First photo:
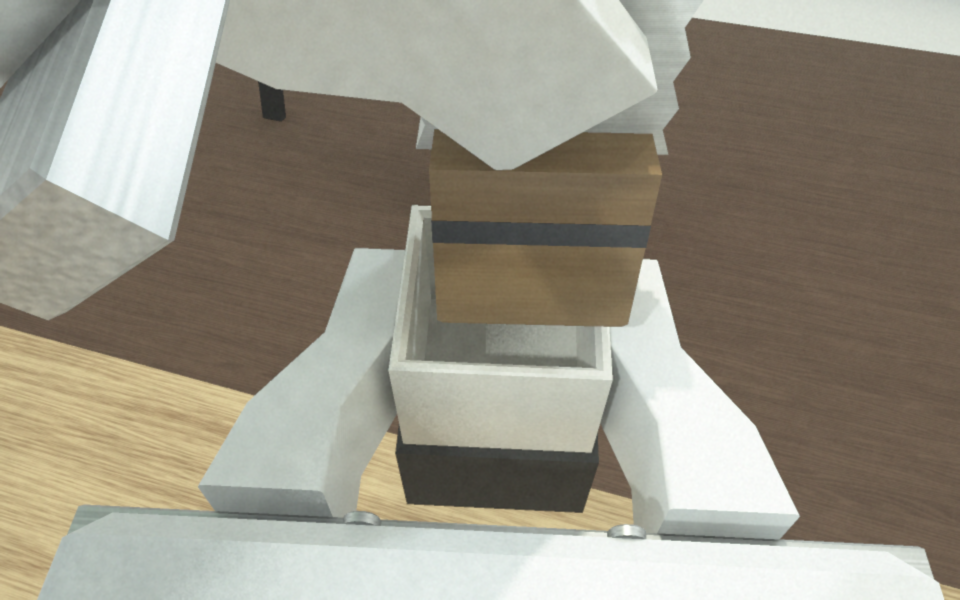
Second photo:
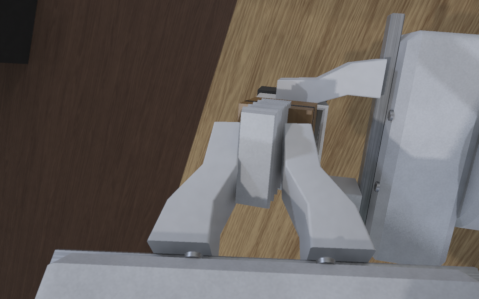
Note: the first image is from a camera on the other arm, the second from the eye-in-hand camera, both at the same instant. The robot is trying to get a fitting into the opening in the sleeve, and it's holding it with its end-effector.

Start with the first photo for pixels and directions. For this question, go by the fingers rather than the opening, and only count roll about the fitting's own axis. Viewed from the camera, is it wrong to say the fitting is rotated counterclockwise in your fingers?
Yes
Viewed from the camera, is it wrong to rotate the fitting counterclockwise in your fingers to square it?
No
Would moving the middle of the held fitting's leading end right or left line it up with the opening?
left
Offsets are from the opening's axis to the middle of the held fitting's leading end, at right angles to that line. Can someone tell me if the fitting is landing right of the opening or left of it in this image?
It's landing right of it.
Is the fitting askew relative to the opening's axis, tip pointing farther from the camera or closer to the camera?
closer
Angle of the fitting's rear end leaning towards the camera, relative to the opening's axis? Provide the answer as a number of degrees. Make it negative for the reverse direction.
-8
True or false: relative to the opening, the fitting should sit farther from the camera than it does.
False
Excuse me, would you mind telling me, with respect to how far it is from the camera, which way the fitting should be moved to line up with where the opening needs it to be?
Nearer the camera
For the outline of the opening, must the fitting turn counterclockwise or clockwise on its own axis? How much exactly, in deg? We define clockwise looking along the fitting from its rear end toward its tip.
clockwise, 1°
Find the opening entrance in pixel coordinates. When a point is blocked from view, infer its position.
(503, 284)
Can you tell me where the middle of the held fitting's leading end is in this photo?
(530, 263)
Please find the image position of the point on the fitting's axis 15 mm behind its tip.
(535, 192)
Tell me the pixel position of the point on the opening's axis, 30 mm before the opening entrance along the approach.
(509, 152)
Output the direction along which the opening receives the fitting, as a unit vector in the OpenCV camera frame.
[0.00, 0.58, 0.81]
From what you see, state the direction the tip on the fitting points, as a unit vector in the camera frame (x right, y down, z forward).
[-0.01, 0.69, 0.73]
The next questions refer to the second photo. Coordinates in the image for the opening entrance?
(287, 137)
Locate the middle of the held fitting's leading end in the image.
(283, 130)
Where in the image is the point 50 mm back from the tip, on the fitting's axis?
(260, 155)
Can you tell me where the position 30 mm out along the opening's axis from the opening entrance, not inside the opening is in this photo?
(285, 153)
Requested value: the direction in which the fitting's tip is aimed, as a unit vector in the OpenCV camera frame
[0.28, -0.22, 0.93]
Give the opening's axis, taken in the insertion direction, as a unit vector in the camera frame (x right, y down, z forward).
[0.14, -0.24, 0.96]
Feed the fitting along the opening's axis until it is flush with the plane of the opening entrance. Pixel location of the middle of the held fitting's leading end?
(283, 128)
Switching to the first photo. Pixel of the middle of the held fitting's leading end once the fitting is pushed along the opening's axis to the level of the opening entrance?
(529, 274)
